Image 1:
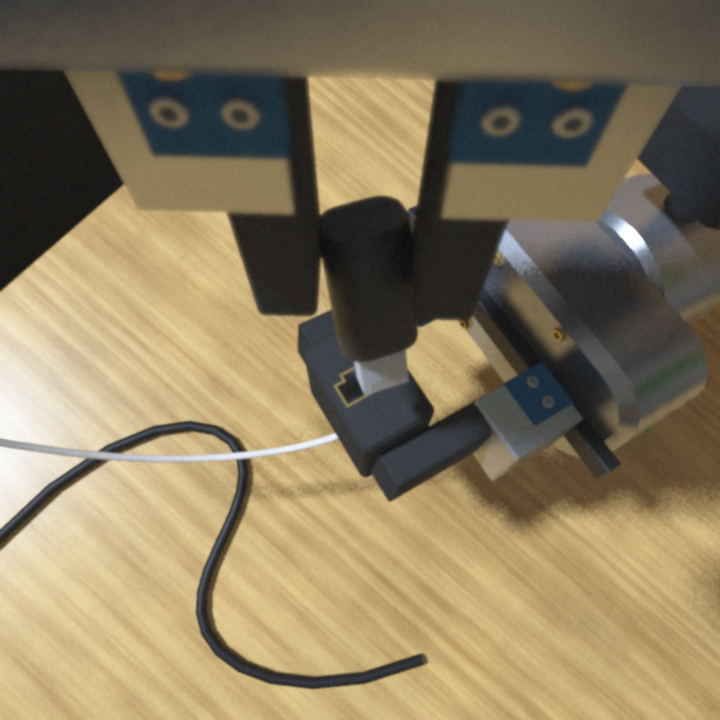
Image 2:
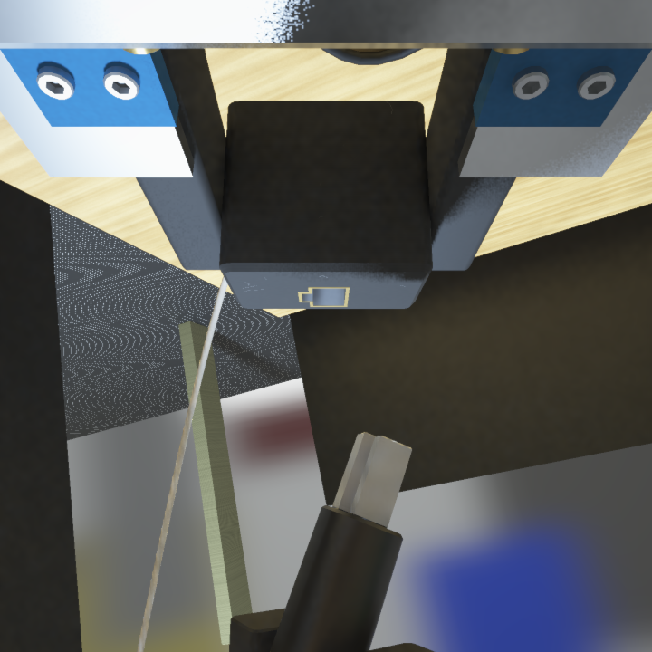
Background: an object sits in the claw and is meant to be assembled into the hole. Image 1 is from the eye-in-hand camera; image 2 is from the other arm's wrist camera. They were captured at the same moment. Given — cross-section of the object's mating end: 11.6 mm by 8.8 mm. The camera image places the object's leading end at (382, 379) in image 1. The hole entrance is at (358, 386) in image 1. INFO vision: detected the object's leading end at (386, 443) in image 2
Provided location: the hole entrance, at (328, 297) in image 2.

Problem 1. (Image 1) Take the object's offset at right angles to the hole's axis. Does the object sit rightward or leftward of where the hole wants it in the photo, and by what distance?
Rightward, 6.4 mm

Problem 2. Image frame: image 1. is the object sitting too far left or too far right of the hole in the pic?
too far right

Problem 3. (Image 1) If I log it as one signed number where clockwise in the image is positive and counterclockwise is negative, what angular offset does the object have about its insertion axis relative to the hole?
12°

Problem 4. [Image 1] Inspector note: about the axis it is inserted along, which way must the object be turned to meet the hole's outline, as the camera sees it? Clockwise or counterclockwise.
counterclockwise

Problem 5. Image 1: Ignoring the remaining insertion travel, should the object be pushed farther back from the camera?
Yes.

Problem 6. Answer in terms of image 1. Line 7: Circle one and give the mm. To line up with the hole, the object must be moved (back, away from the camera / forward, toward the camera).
Back, away from the camera, 9.4 mm

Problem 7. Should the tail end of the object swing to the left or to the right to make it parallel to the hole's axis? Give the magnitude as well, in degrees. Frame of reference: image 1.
8° right

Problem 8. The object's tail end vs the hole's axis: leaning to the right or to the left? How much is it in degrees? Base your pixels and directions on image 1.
8° left

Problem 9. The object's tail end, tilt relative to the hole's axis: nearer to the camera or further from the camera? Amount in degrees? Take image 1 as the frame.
20° further

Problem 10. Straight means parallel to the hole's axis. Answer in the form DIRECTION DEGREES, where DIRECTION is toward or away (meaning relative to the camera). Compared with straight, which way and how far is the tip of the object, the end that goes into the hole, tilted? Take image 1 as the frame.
toward 20

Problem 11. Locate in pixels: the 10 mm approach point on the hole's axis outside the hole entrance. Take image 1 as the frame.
(359, 374)

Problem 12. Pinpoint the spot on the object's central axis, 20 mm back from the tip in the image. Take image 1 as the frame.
(375, 322)

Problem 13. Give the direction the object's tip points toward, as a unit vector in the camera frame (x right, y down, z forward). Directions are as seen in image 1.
[0.11, 0.69, 0.72]

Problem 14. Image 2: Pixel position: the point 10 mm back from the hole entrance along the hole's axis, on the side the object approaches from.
(328, 343)

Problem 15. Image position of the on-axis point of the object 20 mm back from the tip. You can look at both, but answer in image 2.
(352, 546)

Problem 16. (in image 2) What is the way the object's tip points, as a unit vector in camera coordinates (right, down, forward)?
[0.35, -0.88, 0.31]

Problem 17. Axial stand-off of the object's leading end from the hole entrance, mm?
30.0 mm

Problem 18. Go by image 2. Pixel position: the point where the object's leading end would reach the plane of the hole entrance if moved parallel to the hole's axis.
(382, 297)

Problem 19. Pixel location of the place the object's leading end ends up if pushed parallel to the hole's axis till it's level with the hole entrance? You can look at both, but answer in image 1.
(378, 416)
